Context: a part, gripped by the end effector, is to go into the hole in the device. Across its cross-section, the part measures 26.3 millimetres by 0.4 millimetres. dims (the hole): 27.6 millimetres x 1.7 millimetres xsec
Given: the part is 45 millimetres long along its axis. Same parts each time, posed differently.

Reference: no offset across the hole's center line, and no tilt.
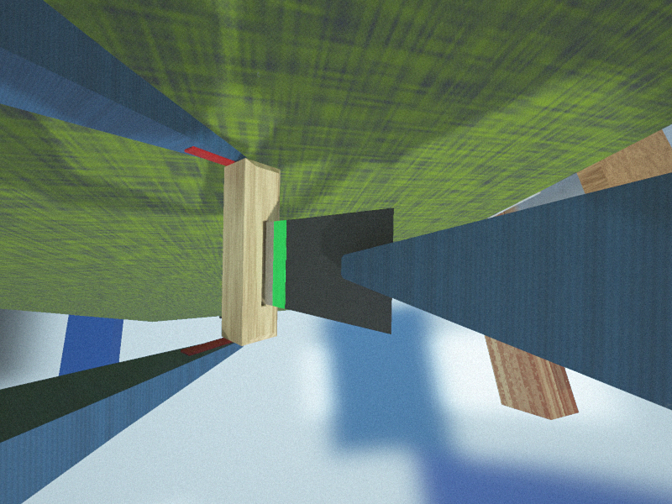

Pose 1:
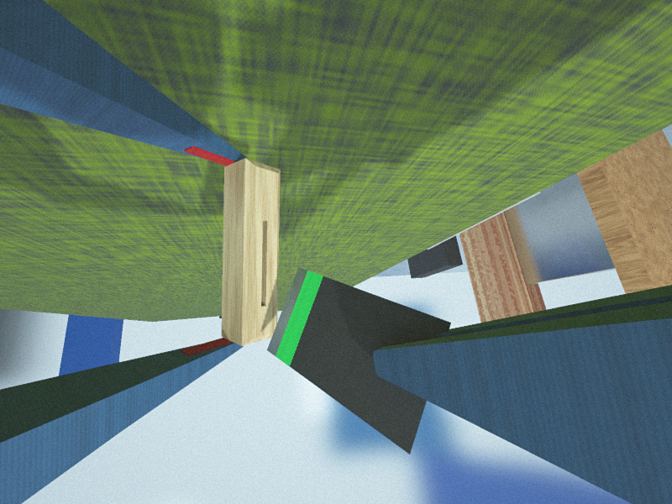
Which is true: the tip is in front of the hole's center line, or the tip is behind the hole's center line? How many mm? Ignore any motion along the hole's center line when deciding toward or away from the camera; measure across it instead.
behind, 3 mm

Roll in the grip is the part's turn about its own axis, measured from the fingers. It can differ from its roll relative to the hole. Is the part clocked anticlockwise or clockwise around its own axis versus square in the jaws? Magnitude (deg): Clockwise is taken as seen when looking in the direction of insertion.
clockwise, 18°

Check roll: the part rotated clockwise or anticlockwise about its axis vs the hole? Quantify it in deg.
clockwise, 17°

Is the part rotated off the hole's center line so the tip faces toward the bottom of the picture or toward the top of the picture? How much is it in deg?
up, 11°

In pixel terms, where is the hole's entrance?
[265, 263]

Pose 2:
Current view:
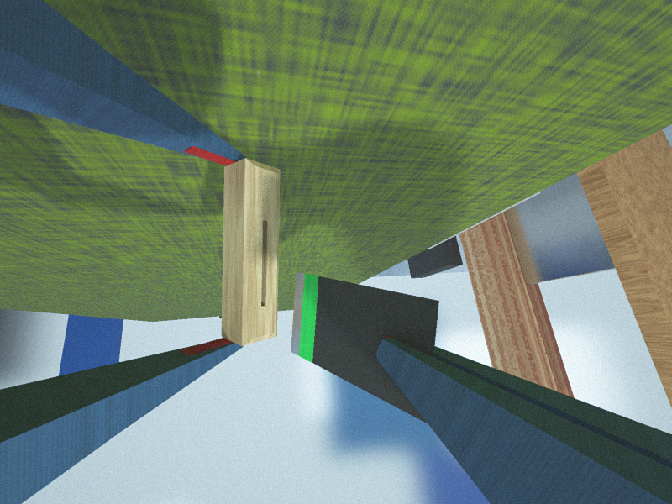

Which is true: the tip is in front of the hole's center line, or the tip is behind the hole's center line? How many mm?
behind, 9 mm

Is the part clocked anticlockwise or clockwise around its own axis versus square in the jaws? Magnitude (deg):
0°

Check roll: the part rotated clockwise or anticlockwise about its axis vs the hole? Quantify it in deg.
0°

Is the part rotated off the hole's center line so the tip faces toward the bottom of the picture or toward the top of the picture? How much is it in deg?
up, 4°

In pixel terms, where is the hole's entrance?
[265, 263]

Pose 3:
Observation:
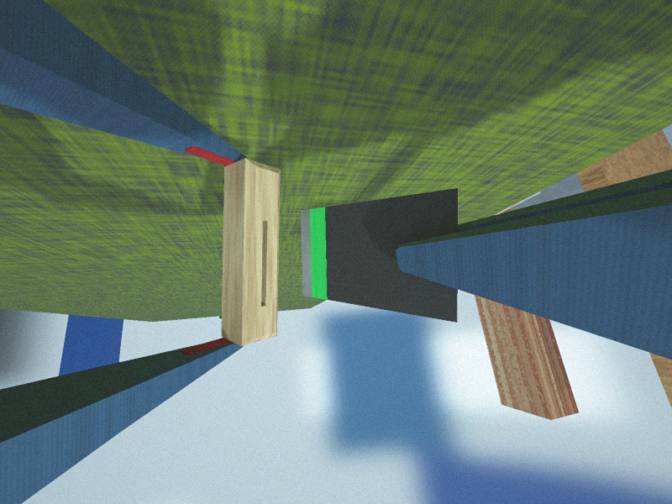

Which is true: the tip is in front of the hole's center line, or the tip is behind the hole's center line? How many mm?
behind, 5 mm

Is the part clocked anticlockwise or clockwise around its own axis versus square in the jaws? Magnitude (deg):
clockwise, 17°

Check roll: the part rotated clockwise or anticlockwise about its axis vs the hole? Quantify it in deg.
anticlockwise, 4°

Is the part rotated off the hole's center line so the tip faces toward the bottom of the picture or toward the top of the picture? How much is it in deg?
0°

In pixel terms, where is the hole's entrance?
[265, 263]

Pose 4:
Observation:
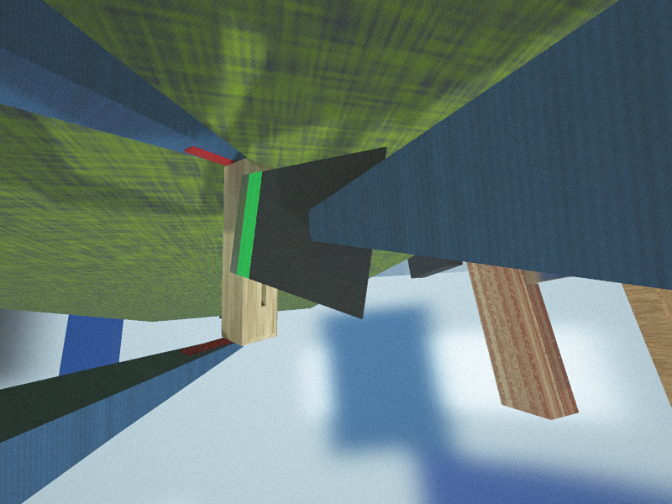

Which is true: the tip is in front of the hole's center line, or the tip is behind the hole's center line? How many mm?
in front, 13 mm

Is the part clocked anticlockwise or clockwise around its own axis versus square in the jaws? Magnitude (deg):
clockwise, 6°

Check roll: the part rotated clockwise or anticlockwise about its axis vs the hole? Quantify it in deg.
clockwise, 3°

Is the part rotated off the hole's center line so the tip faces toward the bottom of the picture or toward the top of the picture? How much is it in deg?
up, 6°

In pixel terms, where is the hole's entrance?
[265, 263]

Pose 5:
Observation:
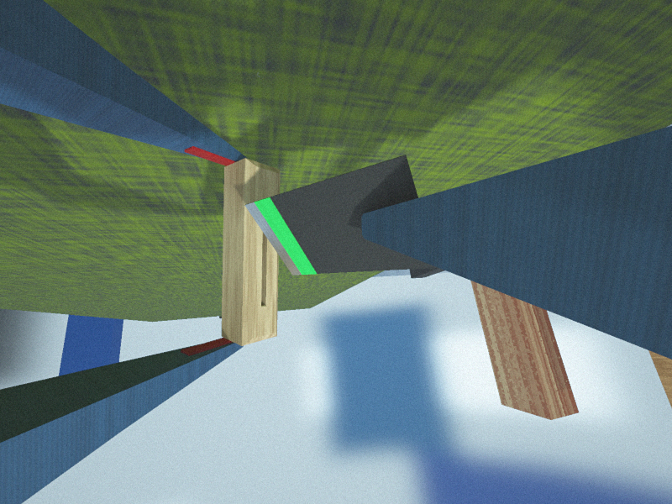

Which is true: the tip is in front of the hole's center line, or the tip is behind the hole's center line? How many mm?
in front, 3 mm

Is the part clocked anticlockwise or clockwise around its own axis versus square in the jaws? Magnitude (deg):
anticlockwise, 30°

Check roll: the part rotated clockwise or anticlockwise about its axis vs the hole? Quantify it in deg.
anticlockwise, 41°

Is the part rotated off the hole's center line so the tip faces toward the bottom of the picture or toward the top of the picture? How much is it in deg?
down, 6°

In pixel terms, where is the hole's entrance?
[265, 263]

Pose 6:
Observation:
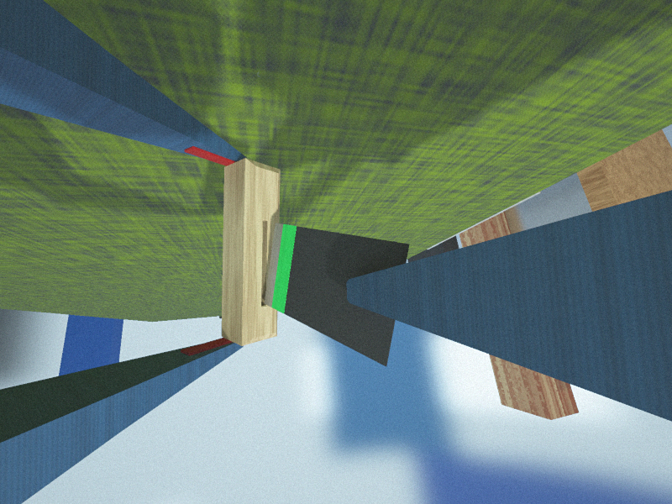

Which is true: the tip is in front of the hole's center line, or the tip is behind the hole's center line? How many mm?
0 mm

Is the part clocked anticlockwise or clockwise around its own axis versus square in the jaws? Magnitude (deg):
0°

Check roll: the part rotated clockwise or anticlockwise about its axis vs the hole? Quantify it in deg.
clockwise, 1°

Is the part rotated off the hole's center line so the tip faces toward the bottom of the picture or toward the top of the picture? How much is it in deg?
up, 9°

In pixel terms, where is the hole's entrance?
[265, 263]

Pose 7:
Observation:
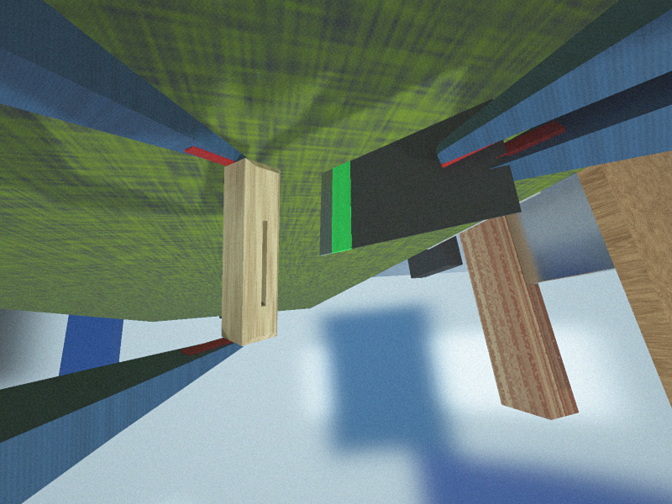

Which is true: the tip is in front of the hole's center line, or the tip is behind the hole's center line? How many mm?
behind, 6 mm

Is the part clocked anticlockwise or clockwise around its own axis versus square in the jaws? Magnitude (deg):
anticlockwise, 31°

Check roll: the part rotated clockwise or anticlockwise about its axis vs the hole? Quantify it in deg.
clockwise, 15°

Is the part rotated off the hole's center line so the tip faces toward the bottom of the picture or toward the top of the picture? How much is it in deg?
down, 10°

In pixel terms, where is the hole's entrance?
[265, 263]
